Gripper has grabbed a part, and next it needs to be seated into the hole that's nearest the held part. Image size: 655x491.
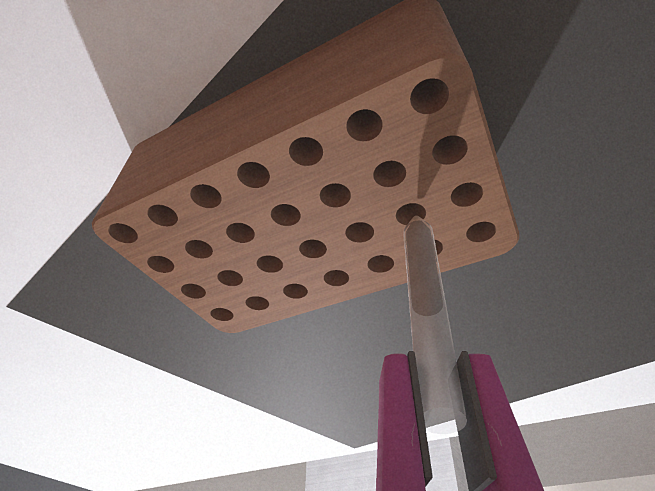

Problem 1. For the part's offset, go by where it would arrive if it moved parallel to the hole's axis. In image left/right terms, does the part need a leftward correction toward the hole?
Yes

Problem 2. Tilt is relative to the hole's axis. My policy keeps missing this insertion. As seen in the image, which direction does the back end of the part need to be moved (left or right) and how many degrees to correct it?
Right, 2 degrees

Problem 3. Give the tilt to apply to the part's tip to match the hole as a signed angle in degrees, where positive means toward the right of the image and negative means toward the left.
-2°

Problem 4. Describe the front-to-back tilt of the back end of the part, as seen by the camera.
Leaning toward the camera

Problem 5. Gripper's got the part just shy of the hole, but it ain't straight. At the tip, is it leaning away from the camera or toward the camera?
Away

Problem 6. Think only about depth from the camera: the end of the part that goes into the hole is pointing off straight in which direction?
Away from the camera
